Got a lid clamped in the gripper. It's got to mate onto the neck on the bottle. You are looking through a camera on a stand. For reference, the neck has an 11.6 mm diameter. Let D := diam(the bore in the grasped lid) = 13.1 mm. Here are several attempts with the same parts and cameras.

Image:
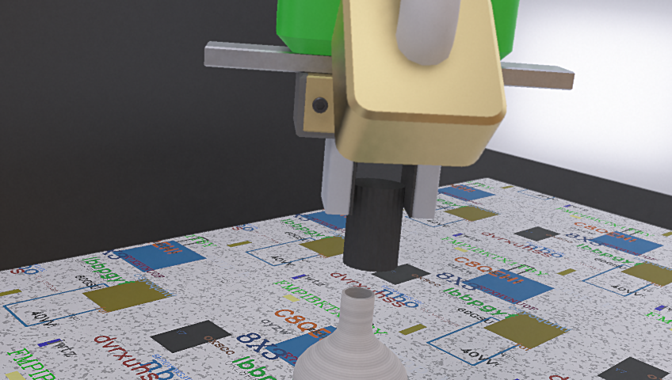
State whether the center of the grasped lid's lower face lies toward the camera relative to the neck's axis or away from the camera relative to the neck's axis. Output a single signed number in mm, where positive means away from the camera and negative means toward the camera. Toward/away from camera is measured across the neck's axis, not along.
0
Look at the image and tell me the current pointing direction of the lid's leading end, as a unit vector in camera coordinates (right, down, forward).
[-0.08, 0.98, 0.20]
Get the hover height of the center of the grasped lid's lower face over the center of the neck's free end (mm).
11 mm

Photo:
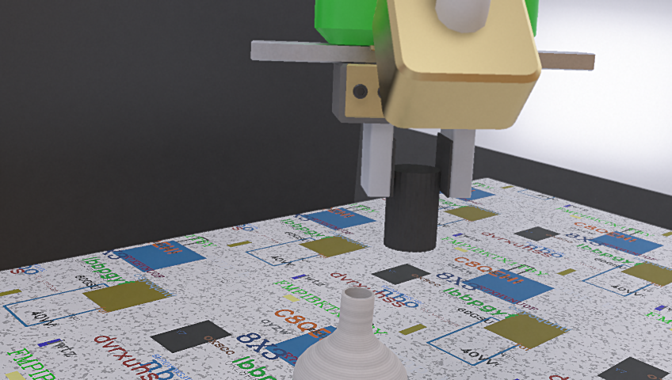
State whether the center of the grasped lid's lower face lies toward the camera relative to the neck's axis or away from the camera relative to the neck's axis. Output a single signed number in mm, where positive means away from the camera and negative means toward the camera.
17
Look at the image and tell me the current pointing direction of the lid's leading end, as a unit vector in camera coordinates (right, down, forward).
[-0.04, 0.98, 0.21]
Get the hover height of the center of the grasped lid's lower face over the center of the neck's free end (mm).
14 mm

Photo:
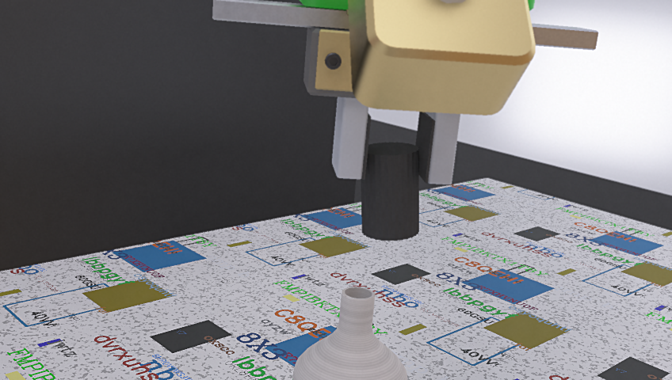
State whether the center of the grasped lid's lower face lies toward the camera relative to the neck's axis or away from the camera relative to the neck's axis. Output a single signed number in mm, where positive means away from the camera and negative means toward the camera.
-5
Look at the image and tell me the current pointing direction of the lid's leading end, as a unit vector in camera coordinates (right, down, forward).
[0.03, 0.96, 0.28]
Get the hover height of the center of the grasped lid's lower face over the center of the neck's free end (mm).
25 mm

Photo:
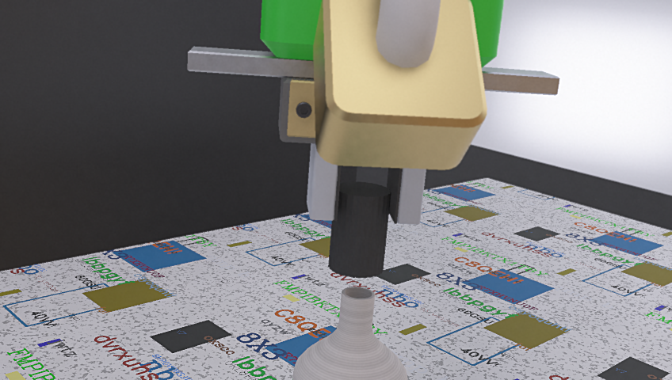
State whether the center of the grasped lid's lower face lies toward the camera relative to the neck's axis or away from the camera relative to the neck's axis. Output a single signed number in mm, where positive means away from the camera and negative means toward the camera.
0
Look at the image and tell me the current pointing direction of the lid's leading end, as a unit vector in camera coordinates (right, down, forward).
[-0.08, 0.96, 0.27]
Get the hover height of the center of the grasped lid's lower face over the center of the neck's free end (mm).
9 mm

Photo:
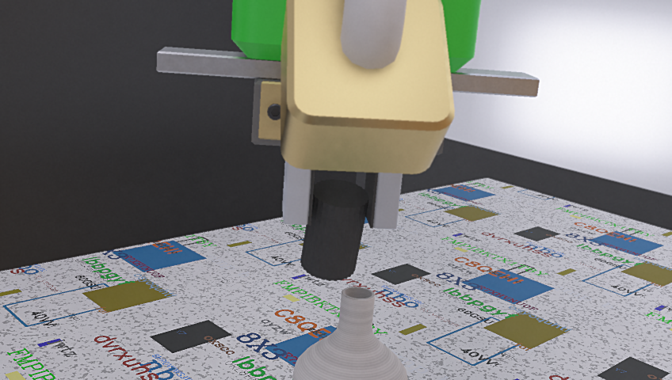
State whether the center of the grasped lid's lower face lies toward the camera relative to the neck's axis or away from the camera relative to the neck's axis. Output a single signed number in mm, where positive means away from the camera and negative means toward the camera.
-2
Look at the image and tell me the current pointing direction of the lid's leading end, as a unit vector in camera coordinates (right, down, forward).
[-0.15, 0.87, 0.47]
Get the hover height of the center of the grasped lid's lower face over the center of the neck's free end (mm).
10 mm
